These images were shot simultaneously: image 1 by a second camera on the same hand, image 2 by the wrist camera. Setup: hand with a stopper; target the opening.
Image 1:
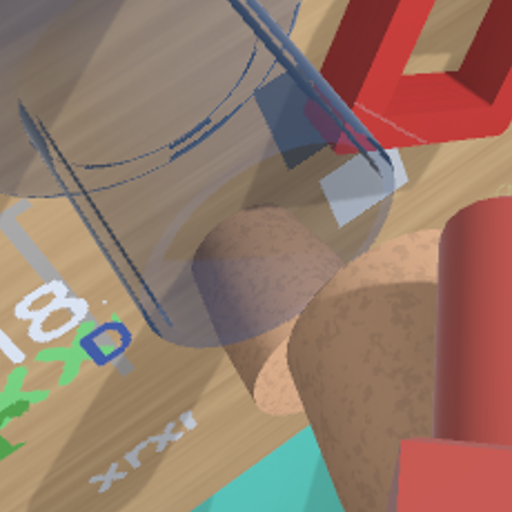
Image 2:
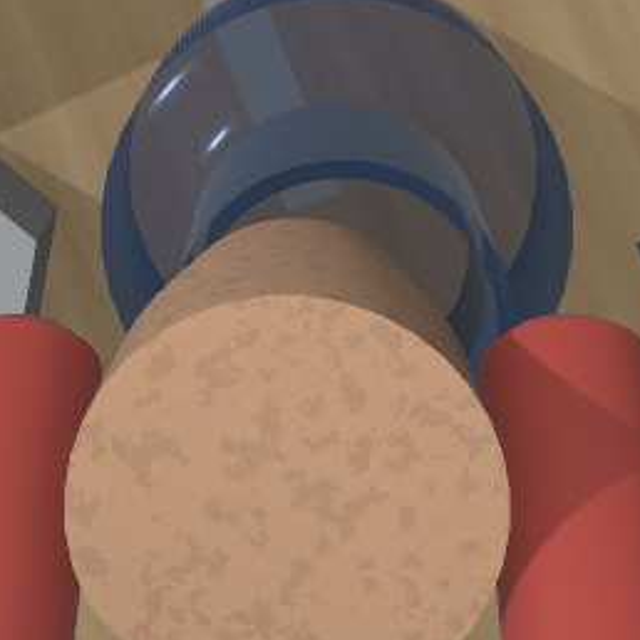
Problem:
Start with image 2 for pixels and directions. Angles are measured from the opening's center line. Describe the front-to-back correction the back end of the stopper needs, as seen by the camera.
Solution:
Leaning toward the camera

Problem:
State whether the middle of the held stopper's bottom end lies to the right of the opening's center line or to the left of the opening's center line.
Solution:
Left

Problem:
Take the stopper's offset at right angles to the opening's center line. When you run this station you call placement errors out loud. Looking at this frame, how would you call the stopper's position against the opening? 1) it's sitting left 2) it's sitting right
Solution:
1

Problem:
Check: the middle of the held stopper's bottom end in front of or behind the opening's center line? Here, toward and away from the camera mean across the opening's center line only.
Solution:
In front

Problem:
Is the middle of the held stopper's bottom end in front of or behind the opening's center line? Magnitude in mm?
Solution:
In front, 2.9 mm
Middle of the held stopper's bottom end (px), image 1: [383, 310]
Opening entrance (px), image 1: [274, 242]
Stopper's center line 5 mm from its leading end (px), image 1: [412, 350]
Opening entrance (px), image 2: [343, 330]
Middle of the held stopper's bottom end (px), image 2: [295, 349]
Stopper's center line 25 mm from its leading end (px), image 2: [287, 495]
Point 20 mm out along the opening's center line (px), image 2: [348, 414]
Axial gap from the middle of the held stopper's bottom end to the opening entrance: 14.4 mm
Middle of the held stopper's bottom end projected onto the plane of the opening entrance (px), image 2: [296, 295]
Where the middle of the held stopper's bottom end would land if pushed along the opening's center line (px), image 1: [302, 206]

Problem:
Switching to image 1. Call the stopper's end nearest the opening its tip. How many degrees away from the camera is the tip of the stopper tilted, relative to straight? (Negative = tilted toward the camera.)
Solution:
2°

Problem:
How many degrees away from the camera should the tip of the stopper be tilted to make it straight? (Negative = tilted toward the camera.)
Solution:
-2°
